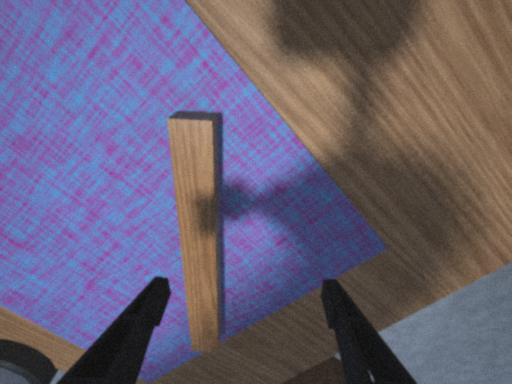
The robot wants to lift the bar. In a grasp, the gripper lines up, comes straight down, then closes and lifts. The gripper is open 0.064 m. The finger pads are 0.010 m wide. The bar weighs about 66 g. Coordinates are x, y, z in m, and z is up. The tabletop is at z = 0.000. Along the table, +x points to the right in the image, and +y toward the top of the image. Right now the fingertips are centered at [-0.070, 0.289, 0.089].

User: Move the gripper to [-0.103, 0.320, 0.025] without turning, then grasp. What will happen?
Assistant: The fingers miss it, and close on air.

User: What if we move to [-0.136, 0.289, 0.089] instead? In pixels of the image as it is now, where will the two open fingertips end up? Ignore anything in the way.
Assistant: [14, 283] and [165, 286]

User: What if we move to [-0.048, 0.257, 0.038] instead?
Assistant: [234, 260] and [333, 261]

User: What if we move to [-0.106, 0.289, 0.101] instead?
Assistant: [66, 310] and [234, 312]

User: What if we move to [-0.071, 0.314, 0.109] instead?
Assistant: [135, 277] and [342, 280]

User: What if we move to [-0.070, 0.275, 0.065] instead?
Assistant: [187, 268] and [309, 270]

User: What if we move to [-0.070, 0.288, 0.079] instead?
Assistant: [176, 270] and [317, 272]
